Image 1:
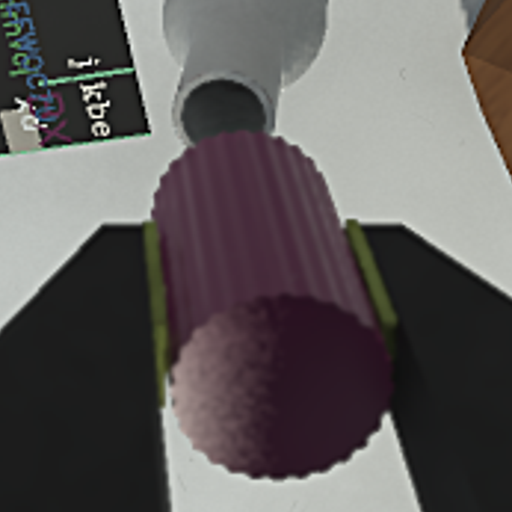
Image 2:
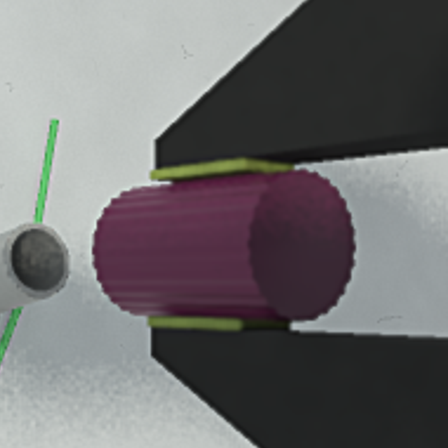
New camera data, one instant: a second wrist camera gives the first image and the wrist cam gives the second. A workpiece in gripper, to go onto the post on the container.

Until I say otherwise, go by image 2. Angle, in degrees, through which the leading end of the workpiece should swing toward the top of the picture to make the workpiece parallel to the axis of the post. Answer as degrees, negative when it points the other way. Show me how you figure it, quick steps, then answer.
Leading end at (144, 251)
20 mm back along its center line: (247, 247)
If it were straight, that would be at (245, 217)
The difference has a component of 29.5 px toward the bottom of the picture
At about 8.45 px/mm, that's 29.5 / 8.45 = 3.5 mm
Its back end leans asin(3.5 / 20) = 10° that way, so its leading end points toward the top of the picture
=> -10
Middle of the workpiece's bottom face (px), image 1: (240, 211)
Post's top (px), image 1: (223, 118)
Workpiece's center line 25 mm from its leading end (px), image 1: (274, 359)
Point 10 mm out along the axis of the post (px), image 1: (215, 157)
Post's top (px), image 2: (38, 260)
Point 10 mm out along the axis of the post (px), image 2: (75, 246)
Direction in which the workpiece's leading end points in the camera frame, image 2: [-0.60, -0.03, 0.80]
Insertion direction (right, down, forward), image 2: [-0.58, 0.16, 0.80]
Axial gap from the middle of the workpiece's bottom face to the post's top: 24.0 mm
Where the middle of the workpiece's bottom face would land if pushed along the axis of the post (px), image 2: (48, 284)
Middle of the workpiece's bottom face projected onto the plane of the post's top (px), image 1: (256, 108)

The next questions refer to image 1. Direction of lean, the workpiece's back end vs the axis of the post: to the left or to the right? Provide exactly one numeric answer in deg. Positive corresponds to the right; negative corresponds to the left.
10

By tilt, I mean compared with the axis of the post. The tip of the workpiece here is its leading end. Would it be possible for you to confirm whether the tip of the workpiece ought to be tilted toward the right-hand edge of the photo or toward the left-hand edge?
It ought to be tilted toward the right-hand edge.
